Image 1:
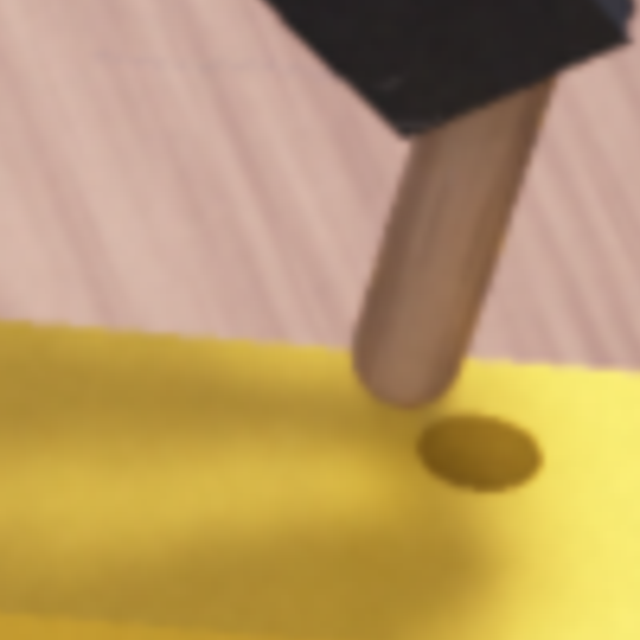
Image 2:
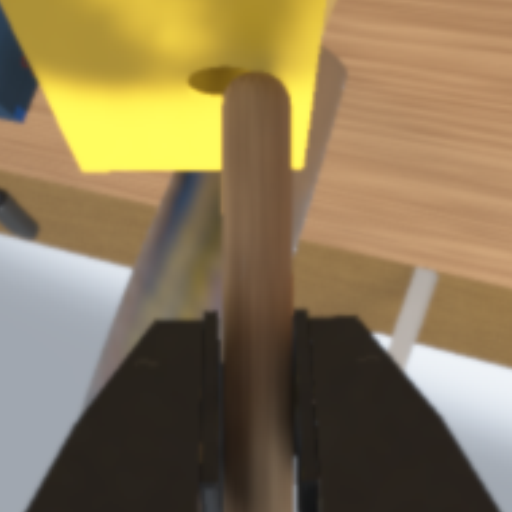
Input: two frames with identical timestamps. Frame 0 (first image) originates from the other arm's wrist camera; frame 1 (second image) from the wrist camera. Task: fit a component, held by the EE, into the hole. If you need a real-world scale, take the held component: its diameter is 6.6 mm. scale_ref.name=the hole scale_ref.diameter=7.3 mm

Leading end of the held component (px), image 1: [394, 394]
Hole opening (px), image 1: [480, 452]
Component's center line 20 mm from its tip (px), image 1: [483, 111]
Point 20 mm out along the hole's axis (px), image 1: [525, 161]
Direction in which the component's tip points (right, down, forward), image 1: [-0.17, 0.71, 0.68]
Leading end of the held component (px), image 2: [256, 72]
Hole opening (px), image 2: [224, 81]
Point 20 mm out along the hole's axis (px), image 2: [227, 282]
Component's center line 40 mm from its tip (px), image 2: [258, 502]
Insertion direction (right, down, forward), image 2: [-0.02, -0.99, 0.13]
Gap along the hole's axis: 1.3 mm
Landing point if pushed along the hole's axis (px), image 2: [256, 59]
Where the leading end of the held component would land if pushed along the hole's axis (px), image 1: [391, 412]
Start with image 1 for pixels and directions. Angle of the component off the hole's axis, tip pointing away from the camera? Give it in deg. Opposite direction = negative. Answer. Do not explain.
0
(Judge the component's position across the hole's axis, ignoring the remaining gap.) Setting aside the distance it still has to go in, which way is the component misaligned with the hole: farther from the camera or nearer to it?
Farther
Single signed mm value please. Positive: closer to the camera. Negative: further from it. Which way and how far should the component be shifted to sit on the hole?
2.7
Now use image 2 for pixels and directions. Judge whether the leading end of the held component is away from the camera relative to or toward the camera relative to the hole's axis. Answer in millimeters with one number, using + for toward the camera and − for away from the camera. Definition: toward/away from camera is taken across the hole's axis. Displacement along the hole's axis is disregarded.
5.1
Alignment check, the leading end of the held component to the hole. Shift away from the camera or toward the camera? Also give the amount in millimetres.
Away, 5.1 mm
